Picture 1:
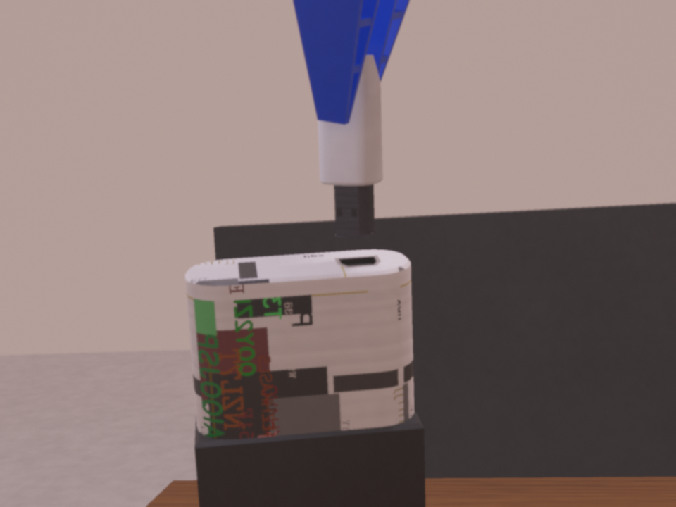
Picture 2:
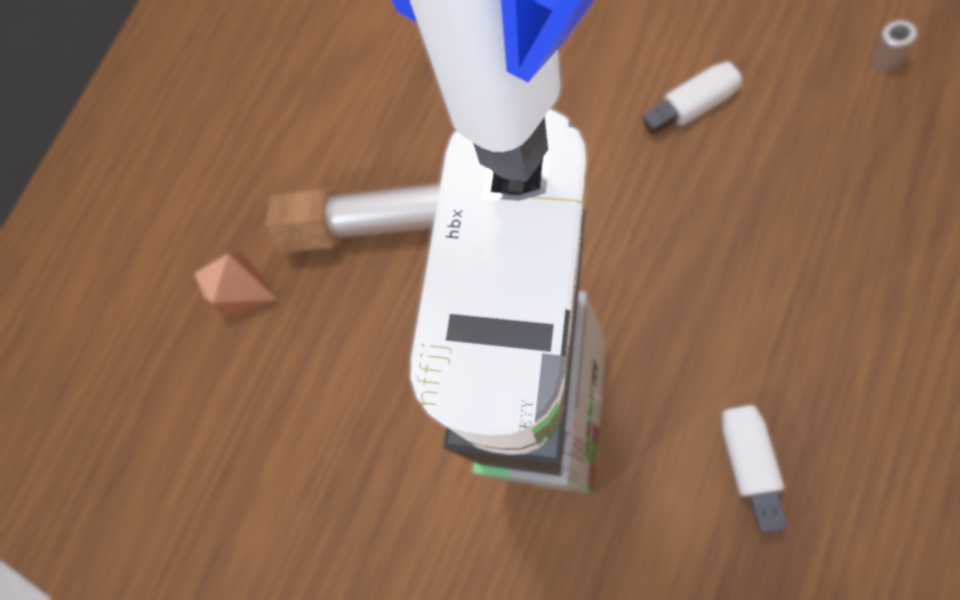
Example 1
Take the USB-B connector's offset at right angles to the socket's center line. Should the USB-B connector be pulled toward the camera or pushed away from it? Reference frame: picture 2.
pushed

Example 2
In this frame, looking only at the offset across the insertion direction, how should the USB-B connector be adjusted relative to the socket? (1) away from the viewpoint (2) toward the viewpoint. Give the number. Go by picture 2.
1

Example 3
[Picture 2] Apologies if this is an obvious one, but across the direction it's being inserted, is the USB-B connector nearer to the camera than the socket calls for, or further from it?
nearer

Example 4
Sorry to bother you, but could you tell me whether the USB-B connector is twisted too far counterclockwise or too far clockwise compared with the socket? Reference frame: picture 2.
Clockwise

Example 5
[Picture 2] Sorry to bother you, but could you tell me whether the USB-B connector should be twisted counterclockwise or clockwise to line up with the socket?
Counterclockwise

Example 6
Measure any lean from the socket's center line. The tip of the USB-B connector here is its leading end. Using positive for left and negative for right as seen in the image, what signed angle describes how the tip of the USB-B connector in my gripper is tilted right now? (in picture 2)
-2°
